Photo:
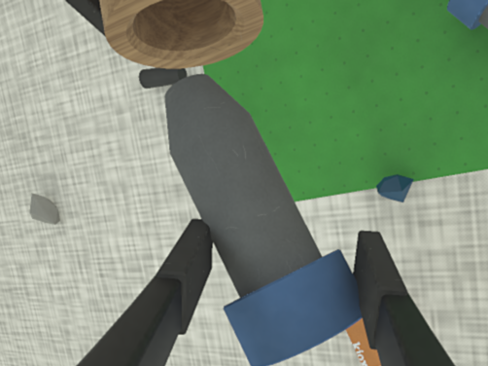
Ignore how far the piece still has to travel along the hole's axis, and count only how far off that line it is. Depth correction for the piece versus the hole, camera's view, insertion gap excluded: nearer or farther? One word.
farther
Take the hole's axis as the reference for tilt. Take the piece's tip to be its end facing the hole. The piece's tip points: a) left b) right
a
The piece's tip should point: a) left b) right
b
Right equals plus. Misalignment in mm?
-2.2 mm
